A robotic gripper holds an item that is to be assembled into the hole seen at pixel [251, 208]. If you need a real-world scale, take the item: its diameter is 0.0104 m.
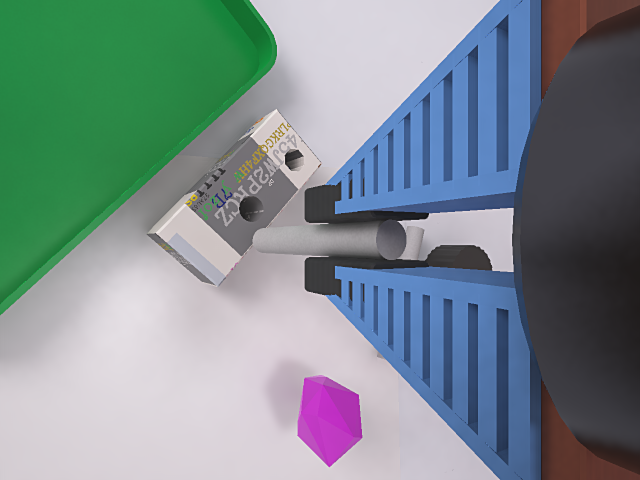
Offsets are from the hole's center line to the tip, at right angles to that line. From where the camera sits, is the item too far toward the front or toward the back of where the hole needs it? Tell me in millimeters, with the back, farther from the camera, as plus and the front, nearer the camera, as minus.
+2.9 mm

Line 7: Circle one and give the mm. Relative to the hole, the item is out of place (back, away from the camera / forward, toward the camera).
Back, away from the camera, 2.9 mm

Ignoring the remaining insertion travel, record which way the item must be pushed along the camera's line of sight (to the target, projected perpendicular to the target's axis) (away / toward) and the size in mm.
Toward, 2.9 mm

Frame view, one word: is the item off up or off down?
down
